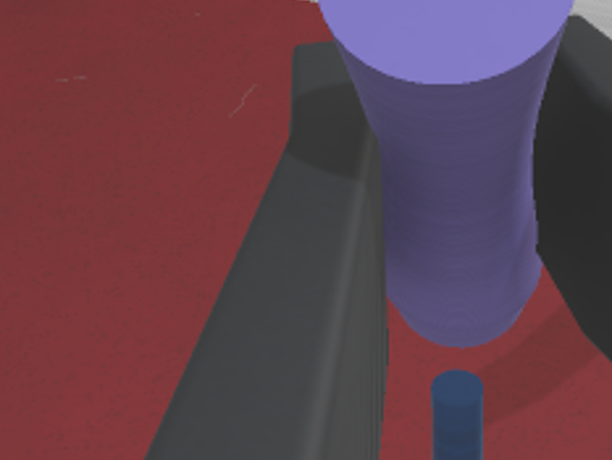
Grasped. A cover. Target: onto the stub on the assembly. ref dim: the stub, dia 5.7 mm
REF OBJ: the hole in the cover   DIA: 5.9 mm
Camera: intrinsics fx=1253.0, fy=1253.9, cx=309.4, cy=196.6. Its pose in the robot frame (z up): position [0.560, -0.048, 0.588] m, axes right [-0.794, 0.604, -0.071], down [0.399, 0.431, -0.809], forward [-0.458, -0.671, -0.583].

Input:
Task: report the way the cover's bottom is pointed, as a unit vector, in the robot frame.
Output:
[-0.36, -0.36, -0.86]
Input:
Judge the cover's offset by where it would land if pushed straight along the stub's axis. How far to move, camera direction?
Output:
1.2 mm away from the camera.
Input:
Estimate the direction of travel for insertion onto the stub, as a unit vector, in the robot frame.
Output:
[0.00, 0.00, -1.00]
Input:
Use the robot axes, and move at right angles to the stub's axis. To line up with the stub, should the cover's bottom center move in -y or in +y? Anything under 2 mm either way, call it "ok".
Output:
ok
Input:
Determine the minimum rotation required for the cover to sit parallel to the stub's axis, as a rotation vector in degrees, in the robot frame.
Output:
[22, -21, 0]
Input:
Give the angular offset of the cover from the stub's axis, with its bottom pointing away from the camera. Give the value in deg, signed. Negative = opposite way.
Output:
+31
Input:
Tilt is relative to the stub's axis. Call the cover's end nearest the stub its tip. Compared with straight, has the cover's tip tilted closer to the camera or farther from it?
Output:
Farther from the camera.
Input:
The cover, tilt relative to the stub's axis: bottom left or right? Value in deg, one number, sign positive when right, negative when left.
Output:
+1
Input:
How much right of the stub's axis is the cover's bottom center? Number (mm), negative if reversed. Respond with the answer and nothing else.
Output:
+0.3
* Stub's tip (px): (457, 387)
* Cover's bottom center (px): (459, 283)
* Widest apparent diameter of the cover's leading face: 135 px
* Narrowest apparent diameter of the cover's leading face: 126 px
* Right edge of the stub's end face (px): (483, 388)
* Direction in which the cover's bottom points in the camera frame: [0.12, 0.40, 0.91]
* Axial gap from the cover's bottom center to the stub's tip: 15.7 mm
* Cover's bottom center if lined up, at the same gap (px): (456, 276)
